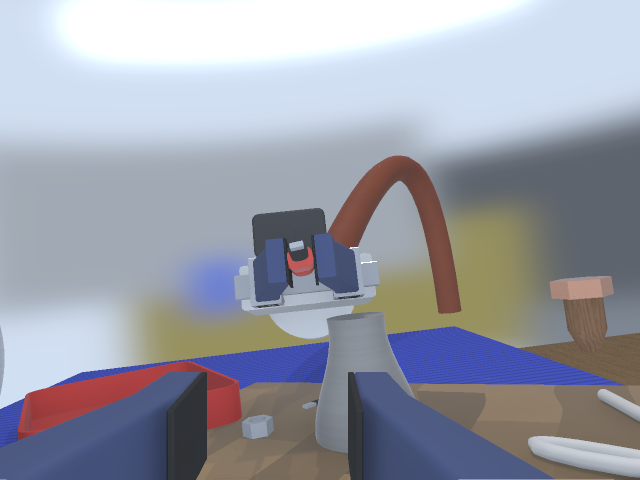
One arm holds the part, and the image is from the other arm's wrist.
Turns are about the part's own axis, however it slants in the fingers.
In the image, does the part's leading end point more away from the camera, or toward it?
Toward
